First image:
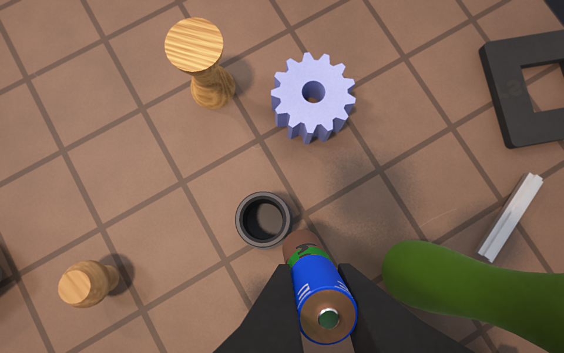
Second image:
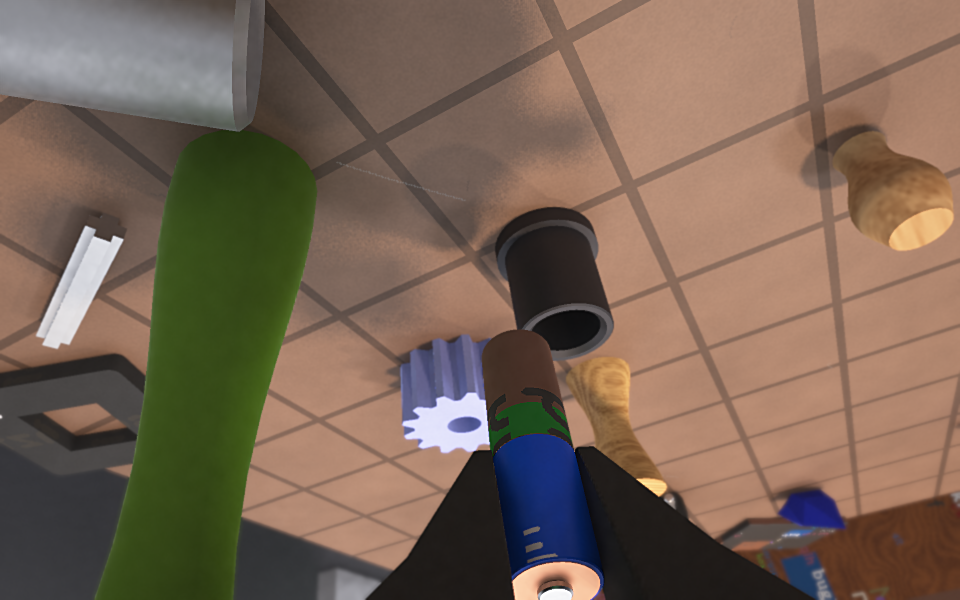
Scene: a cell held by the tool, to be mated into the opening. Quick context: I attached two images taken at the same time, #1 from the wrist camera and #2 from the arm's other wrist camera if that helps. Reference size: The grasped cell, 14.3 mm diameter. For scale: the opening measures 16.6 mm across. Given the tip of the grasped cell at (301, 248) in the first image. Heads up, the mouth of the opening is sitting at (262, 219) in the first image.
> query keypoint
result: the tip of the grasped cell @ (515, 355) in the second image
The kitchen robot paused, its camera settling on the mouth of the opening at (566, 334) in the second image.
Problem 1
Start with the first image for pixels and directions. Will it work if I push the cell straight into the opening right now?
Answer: No. Swing the cell's back end 3° left and 16° up in the image, pivoting on its leading end. Shift the cell 14.8 mm left and 11.1 mm up in the image. Then guide it straight in.
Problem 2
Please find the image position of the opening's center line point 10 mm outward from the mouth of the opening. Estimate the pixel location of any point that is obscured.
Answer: (261, 218)
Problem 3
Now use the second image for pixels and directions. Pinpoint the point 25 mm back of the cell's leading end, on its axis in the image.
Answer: (531, 449)
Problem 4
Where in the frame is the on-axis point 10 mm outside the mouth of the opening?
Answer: (575, 371)
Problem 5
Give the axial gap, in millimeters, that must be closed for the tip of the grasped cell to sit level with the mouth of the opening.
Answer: 12.0 mm
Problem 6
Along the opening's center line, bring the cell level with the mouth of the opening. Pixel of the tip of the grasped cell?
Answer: (507, 309)
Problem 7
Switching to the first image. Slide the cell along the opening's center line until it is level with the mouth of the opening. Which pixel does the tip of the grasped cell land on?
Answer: (299, 247)
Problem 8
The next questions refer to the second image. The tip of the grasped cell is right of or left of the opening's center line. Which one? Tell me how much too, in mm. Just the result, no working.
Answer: 11.8 mm left
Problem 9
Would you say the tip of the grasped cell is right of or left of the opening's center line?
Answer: left
